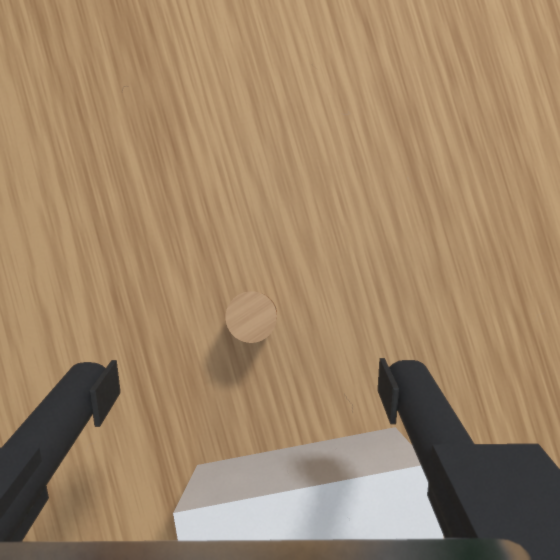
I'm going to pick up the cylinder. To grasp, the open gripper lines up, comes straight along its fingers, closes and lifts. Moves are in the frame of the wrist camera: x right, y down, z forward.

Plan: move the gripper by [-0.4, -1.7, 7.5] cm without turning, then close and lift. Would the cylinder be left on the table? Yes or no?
No

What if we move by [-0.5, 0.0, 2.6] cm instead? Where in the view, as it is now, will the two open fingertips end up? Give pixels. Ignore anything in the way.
[129, 361] and [350, 360]

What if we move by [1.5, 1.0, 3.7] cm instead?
[189, 382] and [396, 380]

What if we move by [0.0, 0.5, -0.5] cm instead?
[113, 395] and [381, 393]

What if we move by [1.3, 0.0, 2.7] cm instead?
[176, 361] and [396, 359]

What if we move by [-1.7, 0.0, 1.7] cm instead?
[88, 366] and [321, 364]

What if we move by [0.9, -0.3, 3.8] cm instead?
[174, 350] and [381, 348]

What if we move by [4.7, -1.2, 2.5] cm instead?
[267, 330] and [488, 329]

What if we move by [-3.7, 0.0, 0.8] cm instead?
[16, 371] and [263, 369]
